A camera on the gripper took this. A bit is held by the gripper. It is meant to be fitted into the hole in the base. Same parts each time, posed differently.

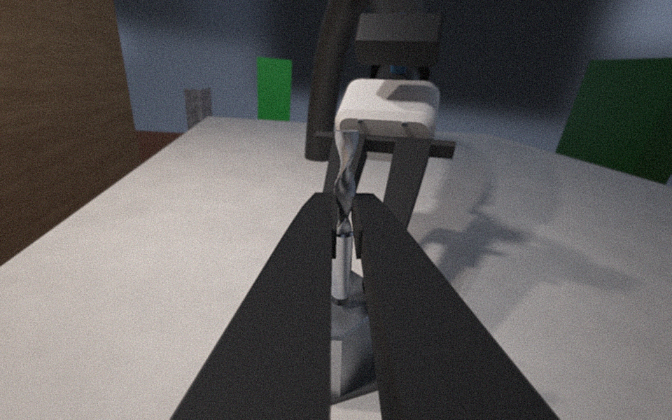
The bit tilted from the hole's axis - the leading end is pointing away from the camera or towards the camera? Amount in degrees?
0 degrees

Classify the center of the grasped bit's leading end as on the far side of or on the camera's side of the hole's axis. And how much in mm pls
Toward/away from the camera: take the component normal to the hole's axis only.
5.2 mm to the camera's side
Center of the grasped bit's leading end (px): (340, 294)
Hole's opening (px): (340, 299)
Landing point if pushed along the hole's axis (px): (340, 305)
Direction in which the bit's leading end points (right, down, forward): [-0.02, 0.91, 0.42]
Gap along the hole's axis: 8.1 mm

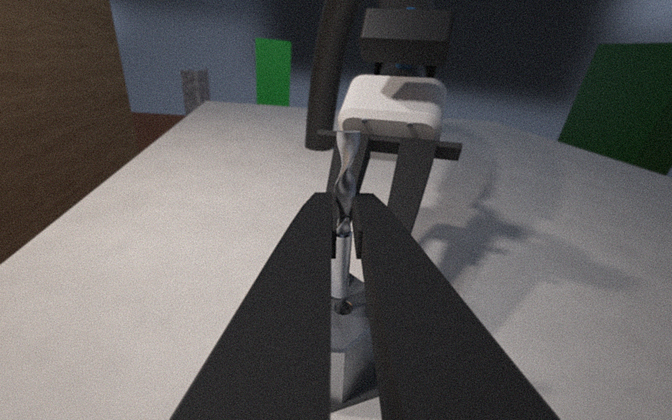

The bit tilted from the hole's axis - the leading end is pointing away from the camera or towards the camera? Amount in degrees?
2 degrees towards

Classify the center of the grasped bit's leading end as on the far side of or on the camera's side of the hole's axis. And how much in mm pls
0.5 mm to the camera's side
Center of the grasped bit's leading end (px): (338, 293)
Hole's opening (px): (343, 307)
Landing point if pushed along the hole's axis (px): (337, 308)
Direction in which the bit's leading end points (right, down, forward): [-0.05, 0.90, 0.44]
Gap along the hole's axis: 11.9 mm

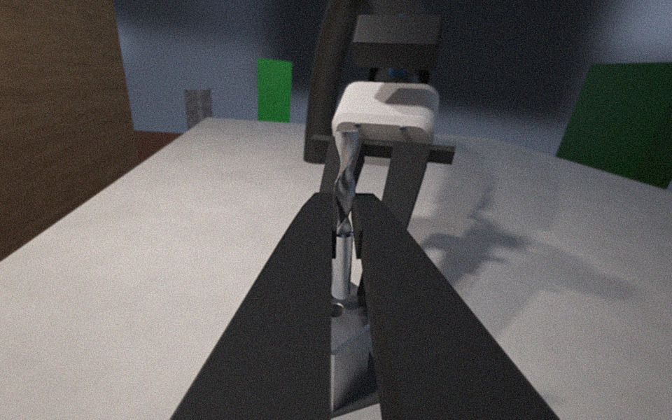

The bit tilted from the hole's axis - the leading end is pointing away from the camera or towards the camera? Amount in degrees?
0 degrees

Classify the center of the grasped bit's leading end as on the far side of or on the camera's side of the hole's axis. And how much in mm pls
2.6 mm to the far side
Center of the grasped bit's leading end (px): (340, 294)
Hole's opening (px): (334, 310)
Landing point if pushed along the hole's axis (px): (340, 307)
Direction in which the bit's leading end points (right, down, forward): [-0.02, 0.91, 0.42]
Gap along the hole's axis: 9.3 mm

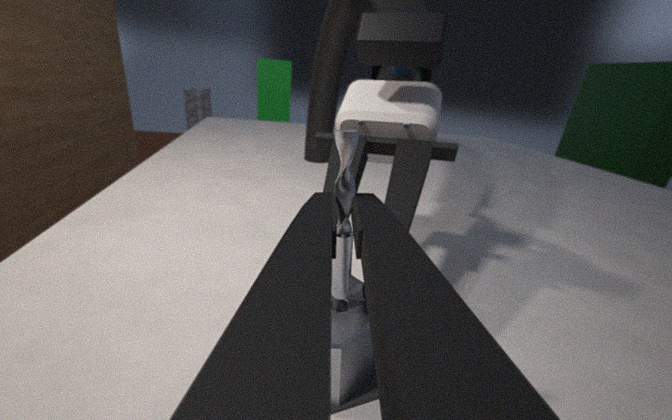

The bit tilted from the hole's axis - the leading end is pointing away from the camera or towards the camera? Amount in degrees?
0 degrees

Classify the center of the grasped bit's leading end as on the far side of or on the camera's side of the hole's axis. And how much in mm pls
0.0 mm
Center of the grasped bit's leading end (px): (340, 294)
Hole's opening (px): (340, 305)
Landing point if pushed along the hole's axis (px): (340, 305)
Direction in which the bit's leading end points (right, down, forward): [-0.02, 0.91, 0.42]
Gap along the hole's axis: 7.8 mm
